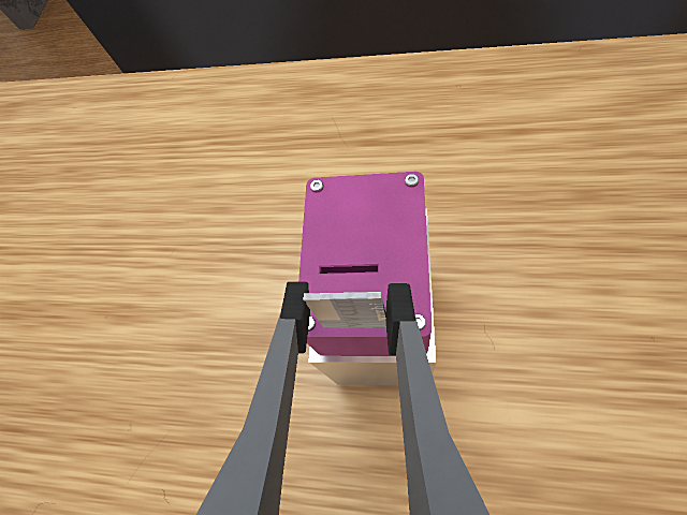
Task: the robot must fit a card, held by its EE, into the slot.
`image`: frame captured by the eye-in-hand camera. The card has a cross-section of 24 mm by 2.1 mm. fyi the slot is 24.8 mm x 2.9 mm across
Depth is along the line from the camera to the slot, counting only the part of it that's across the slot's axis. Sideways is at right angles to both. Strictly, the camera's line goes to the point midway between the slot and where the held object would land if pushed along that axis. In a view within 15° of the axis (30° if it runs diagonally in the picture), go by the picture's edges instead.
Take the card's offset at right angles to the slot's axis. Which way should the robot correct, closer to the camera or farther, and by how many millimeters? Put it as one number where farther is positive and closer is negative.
+27.4 mm

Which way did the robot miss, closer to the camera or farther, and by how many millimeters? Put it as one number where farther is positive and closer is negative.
-27.4 mm

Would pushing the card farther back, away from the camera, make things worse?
No
